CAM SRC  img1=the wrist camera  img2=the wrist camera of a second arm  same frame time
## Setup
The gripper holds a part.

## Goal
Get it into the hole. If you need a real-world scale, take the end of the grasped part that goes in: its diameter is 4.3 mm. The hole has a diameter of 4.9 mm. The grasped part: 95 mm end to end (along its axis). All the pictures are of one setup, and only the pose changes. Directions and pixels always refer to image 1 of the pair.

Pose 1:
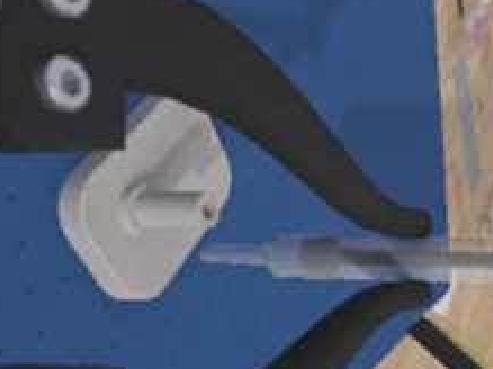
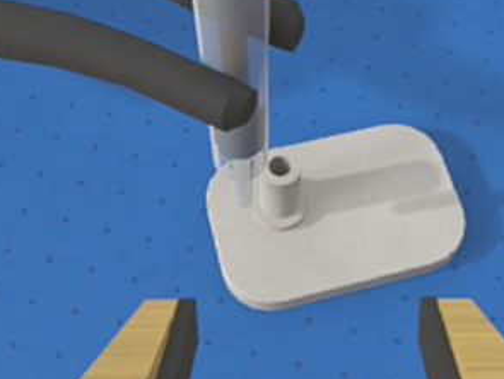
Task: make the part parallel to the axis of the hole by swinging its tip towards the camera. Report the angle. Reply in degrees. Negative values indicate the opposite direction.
-1
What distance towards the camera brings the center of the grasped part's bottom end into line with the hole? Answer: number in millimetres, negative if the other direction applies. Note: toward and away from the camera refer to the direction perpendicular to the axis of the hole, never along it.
-3
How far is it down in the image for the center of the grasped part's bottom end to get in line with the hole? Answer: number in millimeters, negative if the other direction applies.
-11
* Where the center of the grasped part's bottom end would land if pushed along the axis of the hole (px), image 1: (201, 254)

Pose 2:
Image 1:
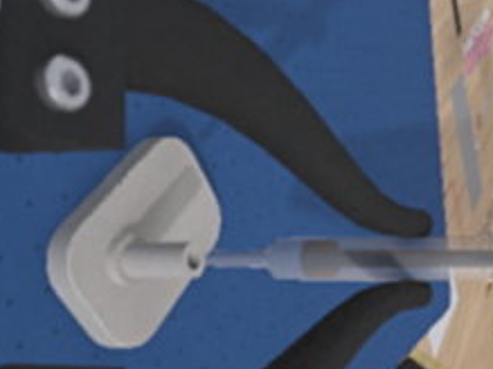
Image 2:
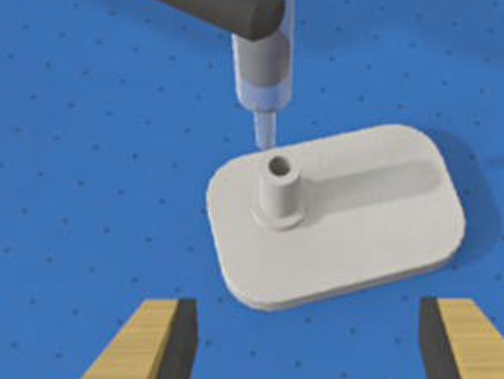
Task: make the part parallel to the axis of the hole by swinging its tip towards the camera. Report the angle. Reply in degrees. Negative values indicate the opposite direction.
0
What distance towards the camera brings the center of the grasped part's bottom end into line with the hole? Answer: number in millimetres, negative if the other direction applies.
-4
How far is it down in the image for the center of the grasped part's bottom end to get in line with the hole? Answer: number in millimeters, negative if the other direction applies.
0
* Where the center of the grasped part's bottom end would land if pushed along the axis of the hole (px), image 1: (184, 258)

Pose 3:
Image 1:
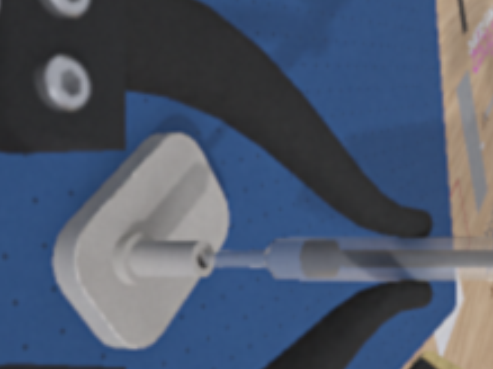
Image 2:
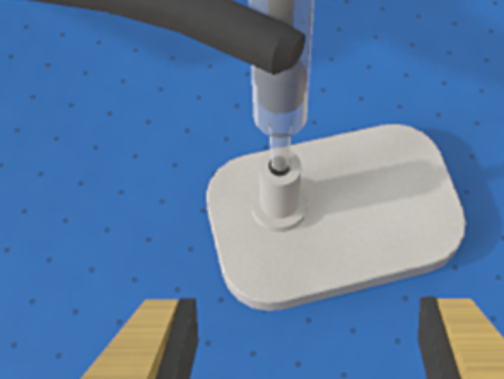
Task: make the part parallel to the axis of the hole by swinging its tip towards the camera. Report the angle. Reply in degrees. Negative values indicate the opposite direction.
0
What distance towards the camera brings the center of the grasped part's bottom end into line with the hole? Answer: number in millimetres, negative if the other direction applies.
0
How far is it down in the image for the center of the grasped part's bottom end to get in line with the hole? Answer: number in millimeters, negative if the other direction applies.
0
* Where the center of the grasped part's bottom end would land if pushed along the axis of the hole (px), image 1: (203, 258)

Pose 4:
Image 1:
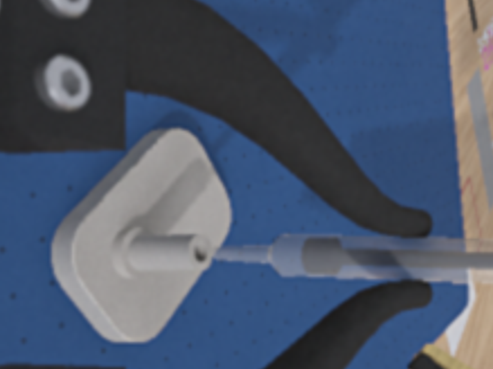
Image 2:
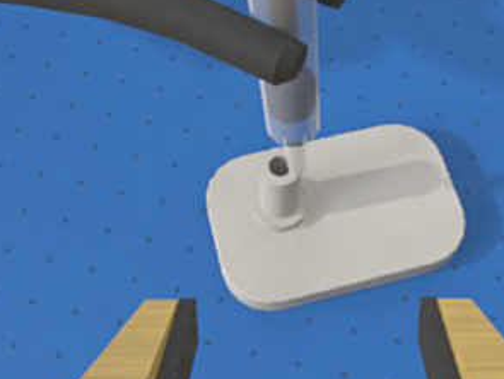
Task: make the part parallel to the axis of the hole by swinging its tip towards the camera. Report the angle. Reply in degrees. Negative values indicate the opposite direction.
3
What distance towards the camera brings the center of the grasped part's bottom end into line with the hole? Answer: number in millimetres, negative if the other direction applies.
4
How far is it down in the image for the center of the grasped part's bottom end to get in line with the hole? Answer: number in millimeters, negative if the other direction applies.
0
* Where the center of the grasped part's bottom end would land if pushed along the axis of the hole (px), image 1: (211, 252)

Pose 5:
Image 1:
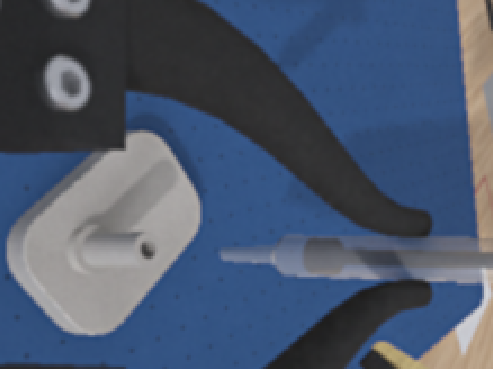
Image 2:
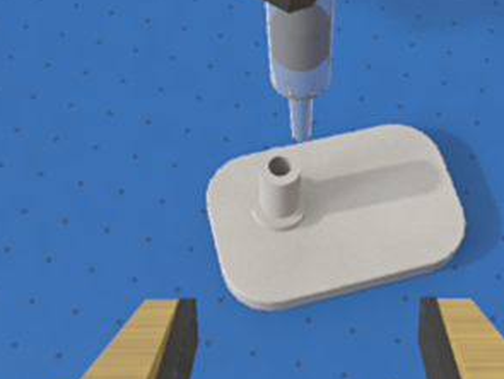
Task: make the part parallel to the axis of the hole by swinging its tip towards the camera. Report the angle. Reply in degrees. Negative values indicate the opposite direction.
1
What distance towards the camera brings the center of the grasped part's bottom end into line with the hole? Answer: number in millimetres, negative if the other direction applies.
5
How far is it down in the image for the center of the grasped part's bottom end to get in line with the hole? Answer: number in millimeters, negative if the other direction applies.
-1
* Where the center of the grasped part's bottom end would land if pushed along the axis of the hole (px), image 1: (163, 254)
